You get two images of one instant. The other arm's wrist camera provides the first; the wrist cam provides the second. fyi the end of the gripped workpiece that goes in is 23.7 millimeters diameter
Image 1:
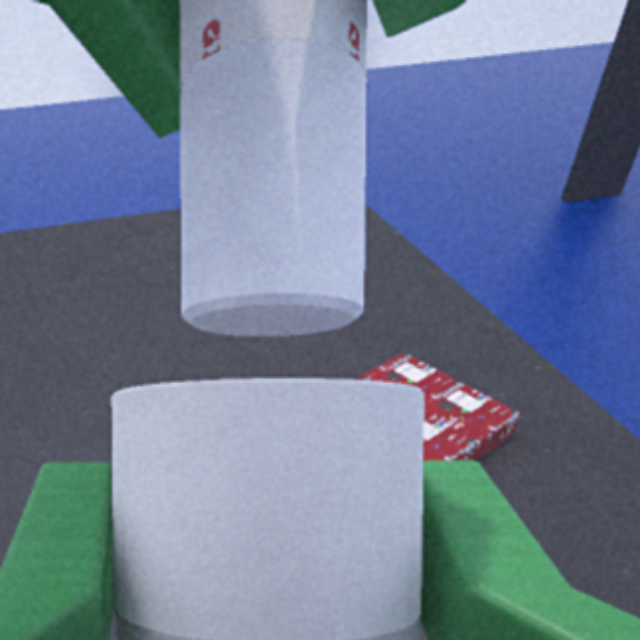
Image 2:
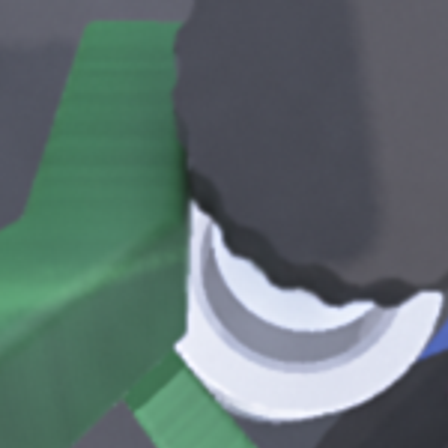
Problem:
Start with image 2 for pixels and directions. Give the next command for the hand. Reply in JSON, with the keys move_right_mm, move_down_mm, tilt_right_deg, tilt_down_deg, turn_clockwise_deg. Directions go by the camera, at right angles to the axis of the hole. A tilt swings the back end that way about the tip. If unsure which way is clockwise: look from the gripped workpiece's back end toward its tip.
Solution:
{"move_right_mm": -0.2, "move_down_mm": 1.4, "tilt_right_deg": 0, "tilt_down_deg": 0, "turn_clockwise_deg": 0}
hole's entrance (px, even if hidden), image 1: x=263, y=395
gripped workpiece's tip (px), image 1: x=271, y=322
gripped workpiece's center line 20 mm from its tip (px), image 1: x=271, y=167
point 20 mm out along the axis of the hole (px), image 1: x=264, y=240
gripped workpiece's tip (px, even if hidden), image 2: x=306, y=235
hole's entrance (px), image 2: x=299, y=259
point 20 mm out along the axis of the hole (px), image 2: x=312, y=230
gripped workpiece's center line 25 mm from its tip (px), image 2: x=328, y=188
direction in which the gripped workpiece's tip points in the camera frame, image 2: [-0.03, 0.35, 0.94]
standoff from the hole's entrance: 9.6 mm
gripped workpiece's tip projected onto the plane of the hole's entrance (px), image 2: x=300, y=249
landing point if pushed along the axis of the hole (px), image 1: x=270, y=395
